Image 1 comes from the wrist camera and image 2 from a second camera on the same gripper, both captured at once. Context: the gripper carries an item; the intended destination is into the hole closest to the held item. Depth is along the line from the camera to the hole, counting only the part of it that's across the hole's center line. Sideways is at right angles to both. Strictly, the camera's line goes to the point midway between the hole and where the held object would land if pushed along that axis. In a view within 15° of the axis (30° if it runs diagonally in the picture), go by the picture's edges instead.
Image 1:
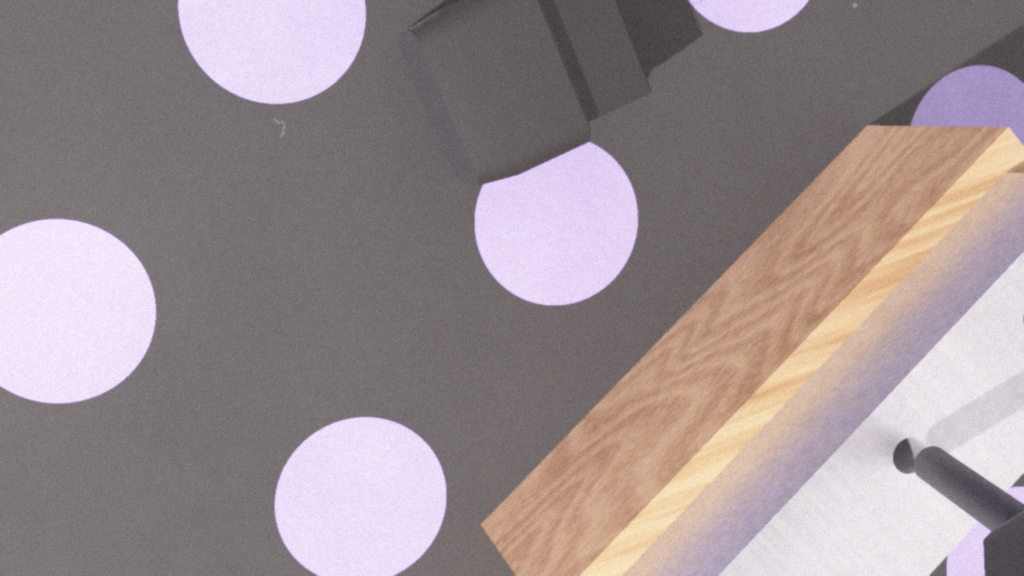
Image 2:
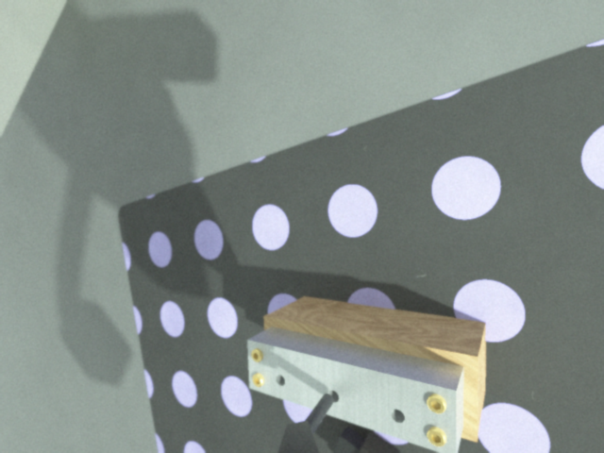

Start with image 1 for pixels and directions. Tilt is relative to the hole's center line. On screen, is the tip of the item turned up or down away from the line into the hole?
up
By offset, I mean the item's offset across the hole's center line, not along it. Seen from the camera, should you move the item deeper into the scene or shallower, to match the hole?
Shallower
